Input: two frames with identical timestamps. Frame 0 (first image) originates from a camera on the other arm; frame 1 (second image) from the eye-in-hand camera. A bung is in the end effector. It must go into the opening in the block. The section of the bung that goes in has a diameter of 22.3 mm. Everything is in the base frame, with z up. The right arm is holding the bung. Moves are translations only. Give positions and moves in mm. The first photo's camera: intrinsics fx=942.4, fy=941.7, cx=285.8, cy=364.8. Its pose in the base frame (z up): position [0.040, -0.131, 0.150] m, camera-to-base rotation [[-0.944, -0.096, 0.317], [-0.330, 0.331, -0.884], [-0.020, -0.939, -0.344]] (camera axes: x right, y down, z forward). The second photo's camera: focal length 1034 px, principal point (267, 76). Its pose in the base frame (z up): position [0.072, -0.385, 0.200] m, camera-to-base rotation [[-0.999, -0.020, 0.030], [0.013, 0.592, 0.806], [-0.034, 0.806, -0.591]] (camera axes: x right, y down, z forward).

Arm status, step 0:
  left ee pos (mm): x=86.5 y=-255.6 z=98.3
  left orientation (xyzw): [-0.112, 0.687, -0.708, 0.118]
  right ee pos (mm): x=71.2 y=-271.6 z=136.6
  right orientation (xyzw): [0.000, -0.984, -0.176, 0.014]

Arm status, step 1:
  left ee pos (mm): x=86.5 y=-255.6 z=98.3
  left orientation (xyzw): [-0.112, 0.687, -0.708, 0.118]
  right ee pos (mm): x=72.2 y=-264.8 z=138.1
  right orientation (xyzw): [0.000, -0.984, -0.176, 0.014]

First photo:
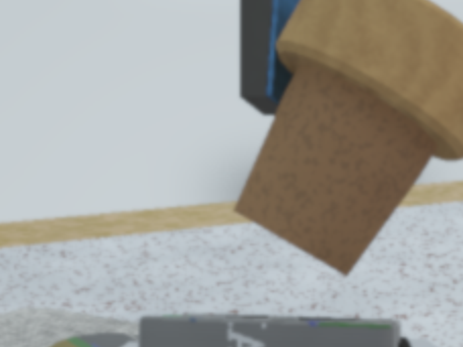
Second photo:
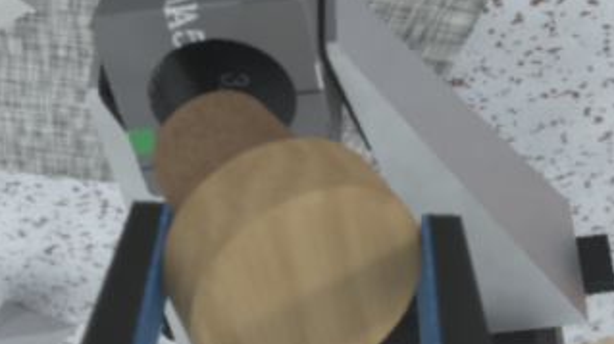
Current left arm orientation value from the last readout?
[-0.112, 0.687, -0.708, 0.118]
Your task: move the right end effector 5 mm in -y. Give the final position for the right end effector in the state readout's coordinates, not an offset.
x=72.2 y=-269.8 z=138.1
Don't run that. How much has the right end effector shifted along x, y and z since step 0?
x=1.0 y=6.8 z=1.5
